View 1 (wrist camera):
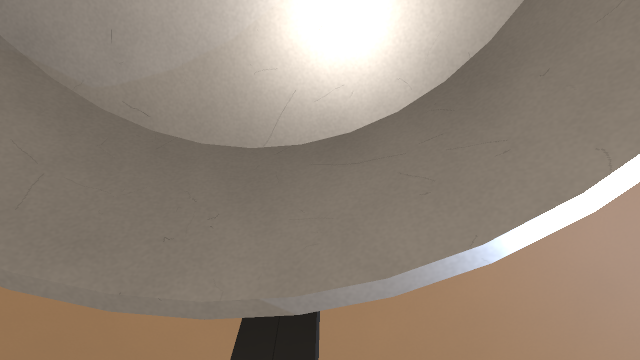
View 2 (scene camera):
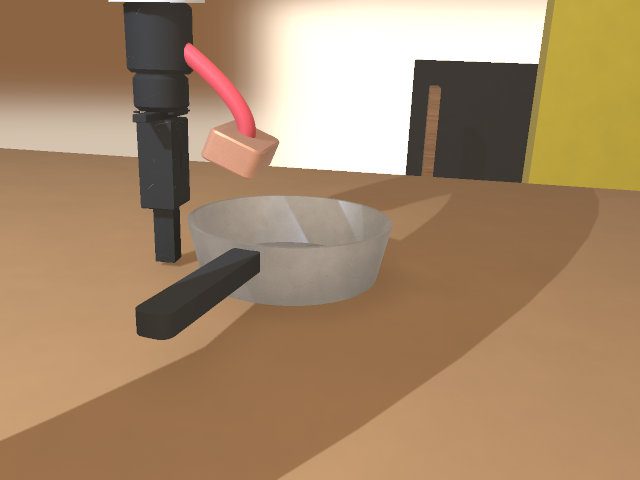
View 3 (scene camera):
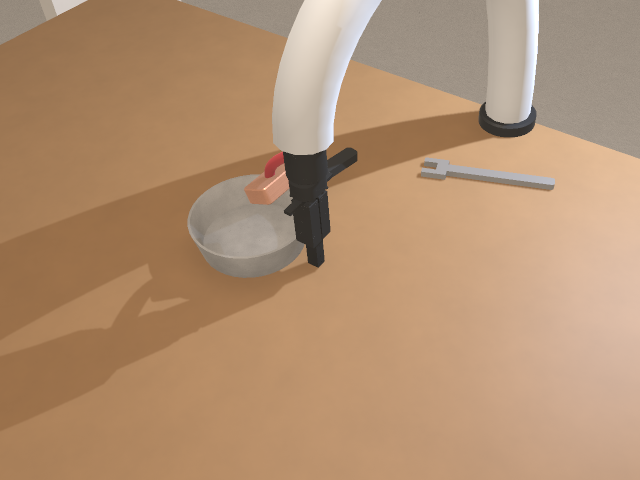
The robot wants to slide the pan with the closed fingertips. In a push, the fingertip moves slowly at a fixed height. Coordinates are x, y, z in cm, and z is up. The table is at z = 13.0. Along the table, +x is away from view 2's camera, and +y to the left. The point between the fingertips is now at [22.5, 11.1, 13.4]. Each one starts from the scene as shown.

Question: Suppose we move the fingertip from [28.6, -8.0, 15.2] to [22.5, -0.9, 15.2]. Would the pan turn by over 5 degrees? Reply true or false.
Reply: false

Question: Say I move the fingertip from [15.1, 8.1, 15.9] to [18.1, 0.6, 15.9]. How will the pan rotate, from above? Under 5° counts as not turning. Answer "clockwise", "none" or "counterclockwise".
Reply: counterclockwise

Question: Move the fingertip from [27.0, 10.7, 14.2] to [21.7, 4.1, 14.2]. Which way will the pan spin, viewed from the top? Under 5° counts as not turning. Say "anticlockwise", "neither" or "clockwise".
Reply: anticlockwise

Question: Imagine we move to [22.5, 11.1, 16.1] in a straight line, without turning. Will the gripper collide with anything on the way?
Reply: No.

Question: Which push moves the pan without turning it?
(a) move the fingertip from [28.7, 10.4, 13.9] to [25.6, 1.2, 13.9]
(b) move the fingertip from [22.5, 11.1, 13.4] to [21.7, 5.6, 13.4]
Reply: (b)
